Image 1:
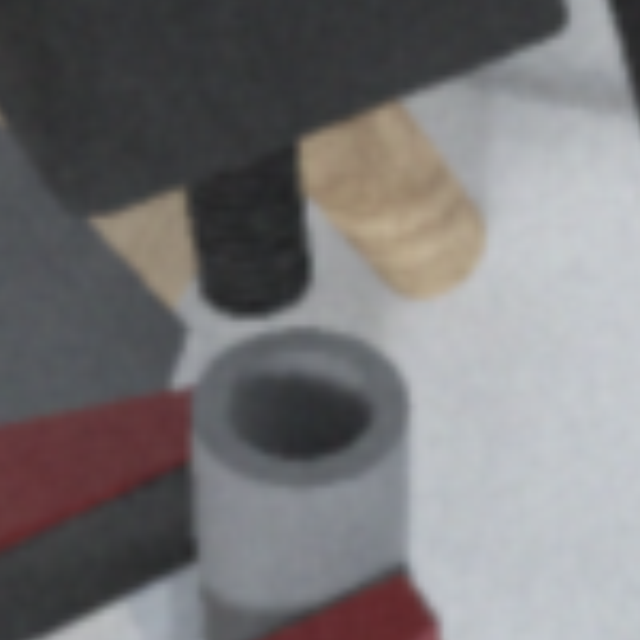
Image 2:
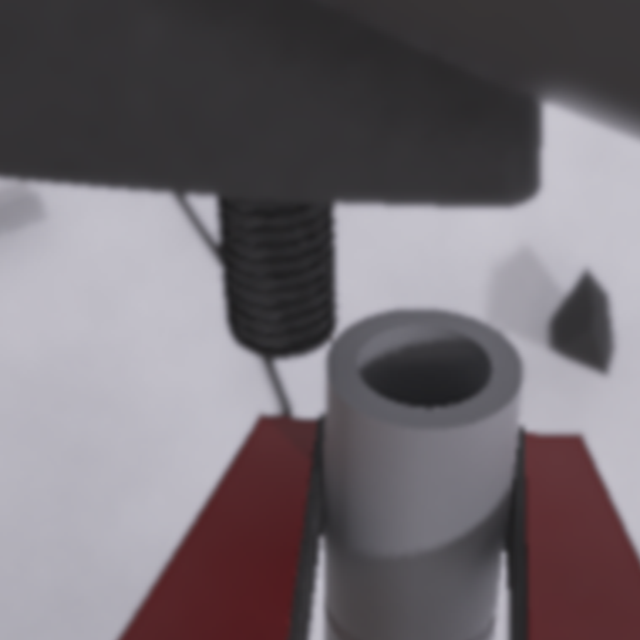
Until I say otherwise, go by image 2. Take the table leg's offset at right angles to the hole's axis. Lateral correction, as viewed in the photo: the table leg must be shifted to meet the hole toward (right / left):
Right
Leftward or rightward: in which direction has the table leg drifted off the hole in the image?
Leftward
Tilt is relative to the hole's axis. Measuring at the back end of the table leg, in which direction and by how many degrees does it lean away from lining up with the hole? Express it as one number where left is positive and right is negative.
+2°
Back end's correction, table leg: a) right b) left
a
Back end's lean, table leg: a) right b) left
b
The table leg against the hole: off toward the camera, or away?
away
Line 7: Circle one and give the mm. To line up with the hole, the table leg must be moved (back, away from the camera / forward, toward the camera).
Forward, toward the camera, 2.4 mm
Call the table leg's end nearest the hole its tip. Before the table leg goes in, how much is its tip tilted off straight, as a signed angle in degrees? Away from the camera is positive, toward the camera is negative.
+4°
